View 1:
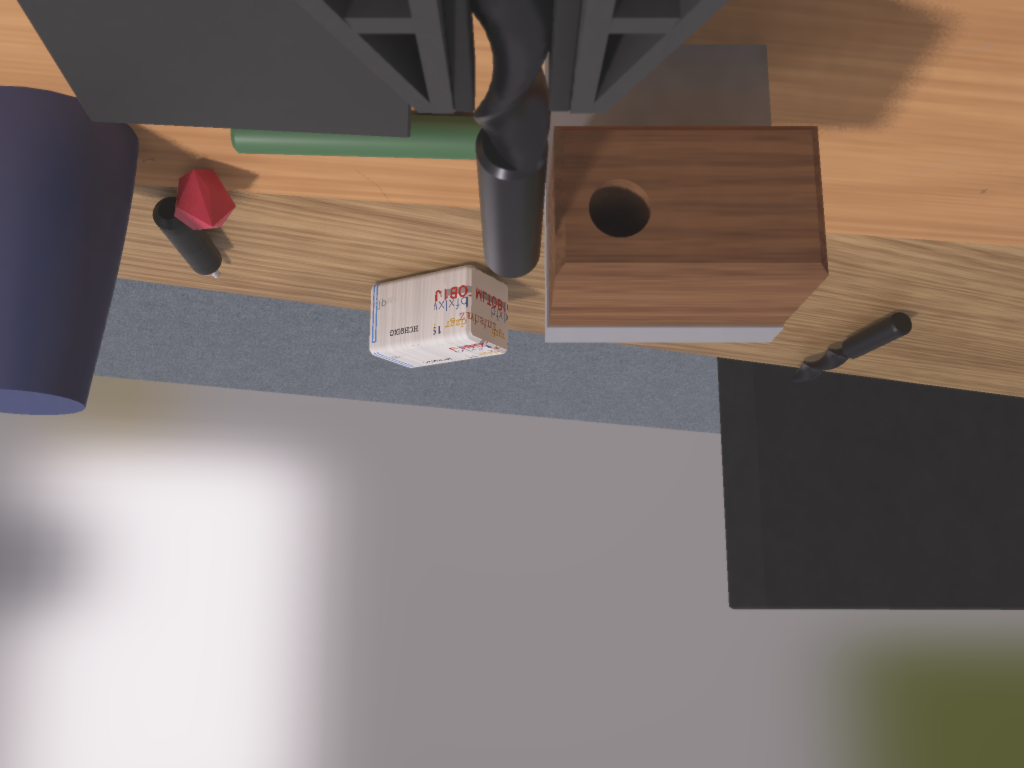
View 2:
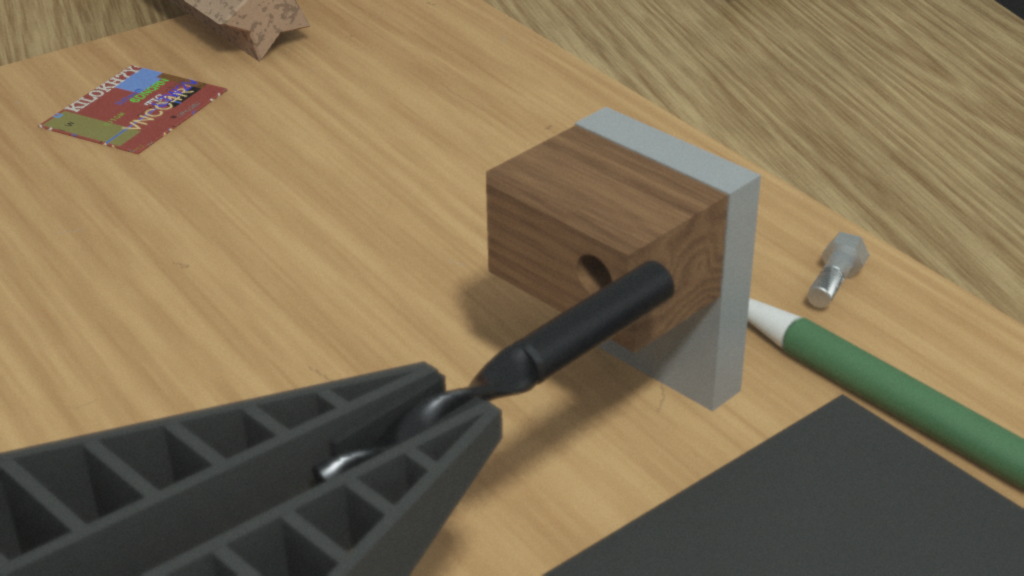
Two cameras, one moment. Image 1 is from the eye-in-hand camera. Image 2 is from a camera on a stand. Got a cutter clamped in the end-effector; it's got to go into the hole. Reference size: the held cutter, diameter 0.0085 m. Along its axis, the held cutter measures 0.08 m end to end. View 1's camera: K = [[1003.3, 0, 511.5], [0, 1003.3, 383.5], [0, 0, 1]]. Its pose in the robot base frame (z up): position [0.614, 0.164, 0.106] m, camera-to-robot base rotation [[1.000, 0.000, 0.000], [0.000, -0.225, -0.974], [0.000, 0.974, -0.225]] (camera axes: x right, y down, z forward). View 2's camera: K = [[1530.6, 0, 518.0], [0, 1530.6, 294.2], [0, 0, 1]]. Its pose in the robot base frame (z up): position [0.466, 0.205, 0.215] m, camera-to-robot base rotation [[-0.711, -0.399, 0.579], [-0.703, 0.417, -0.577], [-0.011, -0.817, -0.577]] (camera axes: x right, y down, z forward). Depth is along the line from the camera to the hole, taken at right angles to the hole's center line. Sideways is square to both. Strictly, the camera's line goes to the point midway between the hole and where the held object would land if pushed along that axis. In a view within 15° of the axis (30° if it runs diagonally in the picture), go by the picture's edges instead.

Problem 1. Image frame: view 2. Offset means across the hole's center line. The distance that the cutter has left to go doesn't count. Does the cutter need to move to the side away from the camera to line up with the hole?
Yes
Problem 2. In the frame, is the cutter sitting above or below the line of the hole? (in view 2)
Below
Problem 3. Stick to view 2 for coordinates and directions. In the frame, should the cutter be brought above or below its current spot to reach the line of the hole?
Above
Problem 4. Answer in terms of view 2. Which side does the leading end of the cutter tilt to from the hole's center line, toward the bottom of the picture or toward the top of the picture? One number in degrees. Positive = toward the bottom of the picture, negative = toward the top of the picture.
0
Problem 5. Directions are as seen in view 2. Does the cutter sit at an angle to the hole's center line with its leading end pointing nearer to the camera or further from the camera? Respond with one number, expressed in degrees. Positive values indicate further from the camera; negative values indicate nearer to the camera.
0
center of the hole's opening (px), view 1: [619, 208]
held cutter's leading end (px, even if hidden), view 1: [511, 253]
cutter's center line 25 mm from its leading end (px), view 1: [511, 183]
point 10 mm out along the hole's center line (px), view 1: [627, 180]
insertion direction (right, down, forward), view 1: [0.00, 0.22, 0.97]
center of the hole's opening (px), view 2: [594, 276]
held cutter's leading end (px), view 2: [659, 279]
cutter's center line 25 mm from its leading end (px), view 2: [568, 337]
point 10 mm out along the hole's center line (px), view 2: [559, 297]
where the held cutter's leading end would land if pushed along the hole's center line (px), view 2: [660, 278]
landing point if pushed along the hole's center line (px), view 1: [511, 253]
